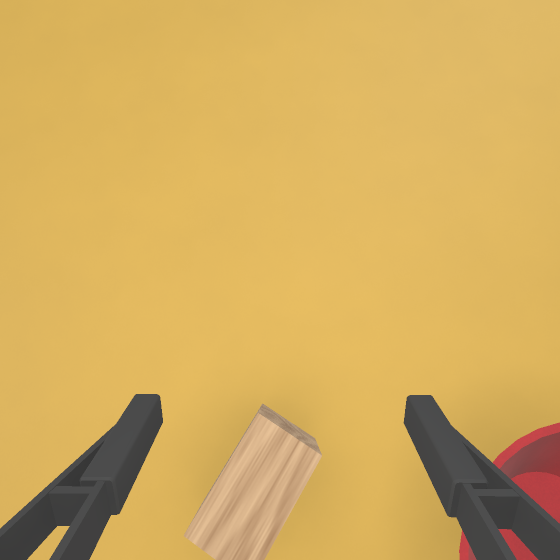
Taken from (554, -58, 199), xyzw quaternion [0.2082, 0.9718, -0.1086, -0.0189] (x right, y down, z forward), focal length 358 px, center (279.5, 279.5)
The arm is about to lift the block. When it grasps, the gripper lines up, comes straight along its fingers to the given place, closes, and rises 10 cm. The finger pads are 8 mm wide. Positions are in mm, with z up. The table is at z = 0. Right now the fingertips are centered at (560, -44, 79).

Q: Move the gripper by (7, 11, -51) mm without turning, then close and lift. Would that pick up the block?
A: No

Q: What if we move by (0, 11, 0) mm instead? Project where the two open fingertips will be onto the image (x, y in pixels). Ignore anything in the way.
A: (174, 442) and (421, 444)

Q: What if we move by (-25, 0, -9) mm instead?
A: (238, 373) and (461, 374)

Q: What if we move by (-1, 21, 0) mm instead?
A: (188, 470) and (440, 472)

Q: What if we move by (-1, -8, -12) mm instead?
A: (169, 382) and (385, 383)
